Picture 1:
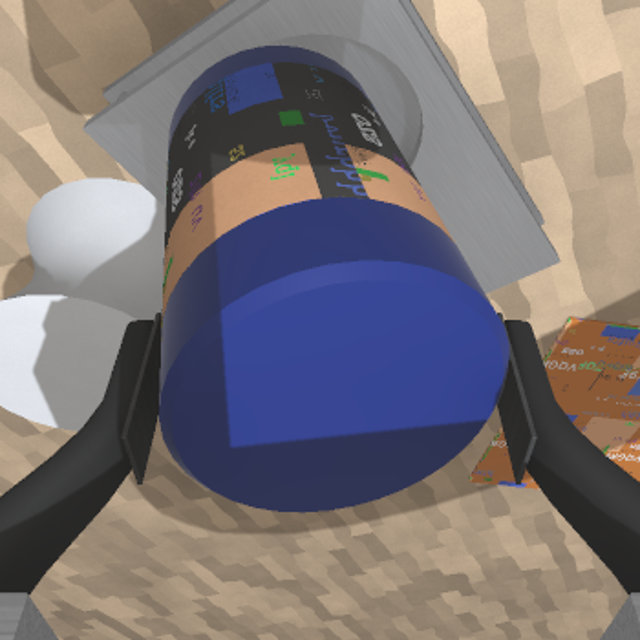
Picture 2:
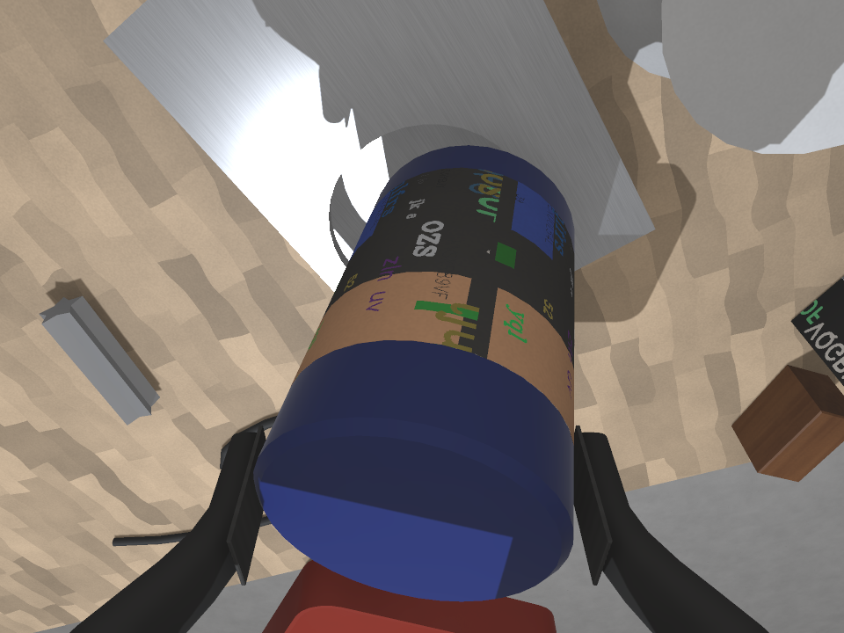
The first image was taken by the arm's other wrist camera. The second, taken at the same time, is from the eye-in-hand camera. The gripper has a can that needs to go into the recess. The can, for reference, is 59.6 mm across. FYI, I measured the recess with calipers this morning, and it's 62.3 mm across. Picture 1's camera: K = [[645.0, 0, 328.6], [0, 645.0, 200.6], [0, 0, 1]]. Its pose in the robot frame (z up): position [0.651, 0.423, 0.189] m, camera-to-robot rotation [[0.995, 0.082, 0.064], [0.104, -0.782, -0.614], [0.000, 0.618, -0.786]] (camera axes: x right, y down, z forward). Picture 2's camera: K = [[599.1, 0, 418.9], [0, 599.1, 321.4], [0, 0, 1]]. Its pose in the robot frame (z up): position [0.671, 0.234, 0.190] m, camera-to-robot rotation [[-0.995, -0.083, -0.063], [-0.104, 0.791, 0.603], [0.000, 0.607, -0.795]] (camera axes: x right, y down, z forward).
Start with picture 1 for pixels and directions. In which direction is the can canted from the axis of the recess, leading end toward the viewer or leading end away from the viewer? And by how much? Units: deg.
away, 6°

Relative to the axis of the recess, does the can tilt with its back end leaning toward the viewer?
yes

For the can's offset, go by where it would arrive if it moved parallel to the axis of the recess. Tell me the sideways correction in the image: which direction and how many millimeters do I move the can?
Right, 12.2 mm

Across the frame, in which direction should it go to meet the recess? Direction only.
right

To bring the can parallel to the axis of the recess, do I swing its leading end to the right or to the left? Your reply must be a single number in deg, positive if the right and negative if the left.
+10

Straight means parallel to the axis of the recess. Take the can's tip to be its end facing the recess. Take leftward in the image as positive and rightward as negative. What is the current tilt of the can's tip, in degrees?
10°
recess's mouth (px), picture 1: [317, 133]
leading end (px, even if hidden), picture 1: [274, 143]
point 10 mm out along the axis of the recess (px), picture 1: [317, 152]
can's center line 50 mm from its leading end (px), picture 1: [301, 245]
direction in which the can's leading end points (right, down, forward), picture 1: [-0.19, -0.53, 0.82]
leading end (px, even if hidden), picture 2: [471, 235]
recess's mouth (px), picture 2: [430, 225]
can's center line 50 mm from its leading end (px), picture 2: [445, 353]
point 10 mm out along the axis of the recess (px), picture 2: [431, 241]
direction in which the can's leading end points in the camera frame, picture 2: [0.19, -0.66, 0.72]
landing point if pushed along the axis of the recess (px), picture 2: [470, 226]
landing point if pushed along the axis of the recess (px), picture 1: [276, 132]
